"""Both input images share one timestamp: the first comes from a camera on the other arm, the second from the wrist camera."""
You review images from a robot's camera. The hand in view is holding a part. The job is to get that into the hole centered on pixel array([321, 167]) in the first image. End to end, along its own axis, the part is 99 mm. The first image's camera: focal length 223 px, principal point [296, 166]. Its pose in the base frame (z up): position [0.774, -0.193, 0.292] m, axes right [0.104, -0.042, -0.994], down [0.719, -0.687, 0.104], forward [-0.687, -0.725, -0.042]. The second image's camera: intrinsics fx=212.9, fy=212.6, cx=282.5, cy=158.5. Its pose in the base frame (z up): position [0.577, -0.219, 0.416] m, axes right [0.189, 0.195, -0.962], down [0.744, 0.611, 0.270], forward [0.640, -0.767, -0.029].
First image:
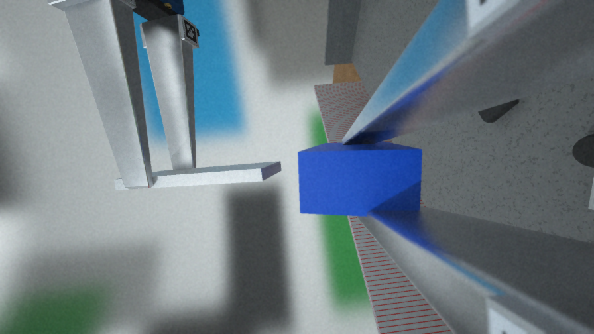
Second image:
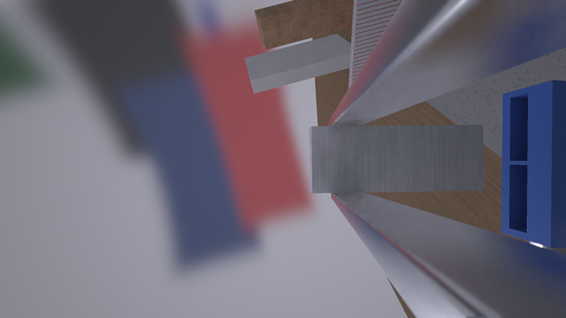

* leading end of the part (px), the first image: [272, 169]
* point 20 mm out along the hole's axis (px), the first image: [292, 167]
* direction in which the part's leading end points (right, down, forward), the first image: [0.97, -0.07, -0.21]
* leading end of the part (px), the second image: [478, 157]
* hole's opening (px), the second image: [518, 127]
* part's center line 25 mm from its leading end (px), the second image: [436, 158]
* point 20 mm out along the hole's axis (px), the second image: [488, 126]
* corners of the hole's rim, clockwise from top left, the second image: [510, 97], [528, 92], [527, 160], [509, 160]
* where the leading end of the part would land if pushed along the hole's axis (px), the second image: [520, 158]
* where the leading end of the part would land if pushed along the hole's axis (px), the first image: [317, 169]

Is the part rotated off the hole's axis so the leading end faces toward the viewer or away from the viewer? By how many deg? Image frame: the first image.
1° away

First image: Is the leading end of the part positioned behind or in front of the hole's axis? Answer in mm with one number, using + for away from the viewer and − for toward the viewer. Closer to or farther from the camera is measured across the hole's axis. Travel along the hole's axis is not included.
-18.4
